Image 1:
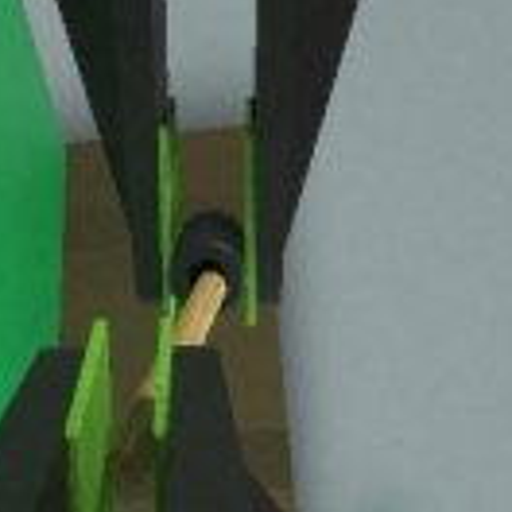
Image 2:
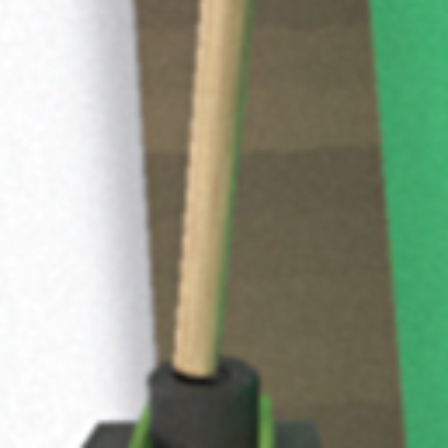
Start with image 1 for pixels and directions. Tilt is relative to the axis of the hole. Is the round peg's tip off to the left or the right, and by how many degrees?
The right, 6°
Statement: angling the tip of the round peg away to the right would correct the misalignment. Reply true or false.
false
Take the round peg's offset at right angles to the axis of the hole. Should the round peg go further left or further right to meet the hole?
left
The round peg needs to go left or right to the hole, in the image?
Left
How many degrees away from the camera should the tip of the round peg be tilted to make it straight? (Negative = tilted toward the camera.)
3°
